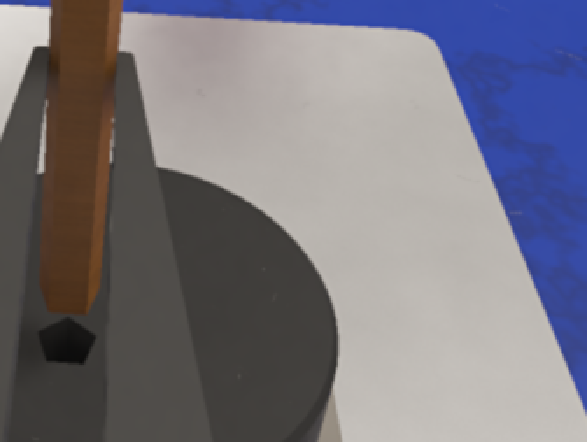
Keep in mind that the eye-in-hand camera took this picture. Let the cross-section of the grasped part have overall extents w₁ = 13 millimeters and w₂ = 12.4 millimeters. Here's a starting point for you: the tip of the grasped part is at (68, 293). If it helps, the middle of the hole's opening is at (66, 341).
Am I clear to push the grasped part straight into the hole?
Yes. It's lined up and straight, so slide it straight in.
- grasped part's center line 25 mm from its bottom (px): (73, 208)
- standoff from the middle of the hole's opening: 15.7 mm
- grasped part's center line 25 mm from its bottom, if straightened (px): (73, 208)
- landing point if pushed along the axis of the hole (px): (65, 341)
